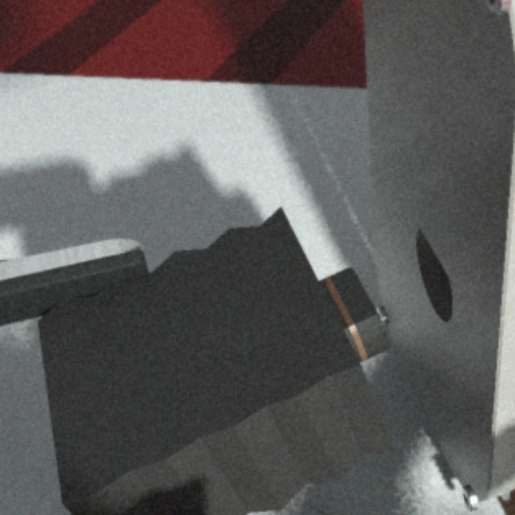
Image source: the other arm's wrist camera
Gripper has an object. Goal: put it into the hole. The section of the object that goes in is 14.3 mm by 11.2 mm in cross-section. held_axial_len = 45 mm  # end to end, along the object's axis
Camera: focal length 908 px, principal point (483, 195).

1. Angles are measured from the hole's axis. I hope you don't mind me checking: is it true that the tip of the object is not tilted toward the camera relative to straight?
No
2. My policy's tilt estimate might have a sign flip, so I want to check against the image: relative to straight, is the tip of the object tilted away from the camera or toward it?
The tip is tilted toward the camera.
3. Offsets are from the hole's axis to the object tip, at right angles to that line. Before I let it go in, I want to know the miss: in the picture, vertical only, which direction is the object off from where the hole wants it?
Down
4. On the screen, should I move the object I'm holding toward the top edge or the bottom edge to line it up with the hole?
top
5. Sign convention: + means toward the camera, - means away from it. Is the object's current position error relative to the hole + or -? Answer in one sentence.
The error is +.
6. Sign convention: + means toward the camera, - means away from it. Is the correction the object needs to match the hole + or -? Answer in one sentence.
The correction is -.
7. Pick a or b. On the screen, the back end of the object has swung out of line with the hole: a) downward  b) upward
a
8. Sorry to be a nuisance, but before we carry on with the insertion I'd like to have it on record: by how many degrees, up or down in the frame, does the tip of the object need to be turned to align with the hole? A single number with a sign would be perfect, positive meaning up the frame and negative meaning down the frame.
-9.3°
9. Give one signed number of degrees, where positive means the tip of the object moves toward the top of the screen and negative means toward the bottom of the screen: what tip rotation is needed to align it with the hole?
-9.3
